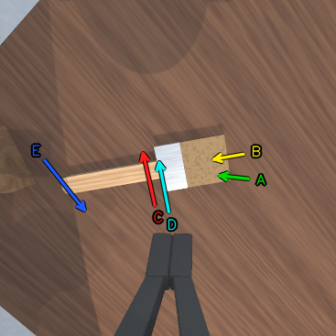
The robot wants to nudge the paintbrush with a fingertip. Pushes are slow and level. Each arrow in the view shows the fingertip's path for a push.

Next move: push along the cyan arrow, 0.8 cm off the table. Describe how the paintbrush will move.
It slides along with almost no turn.
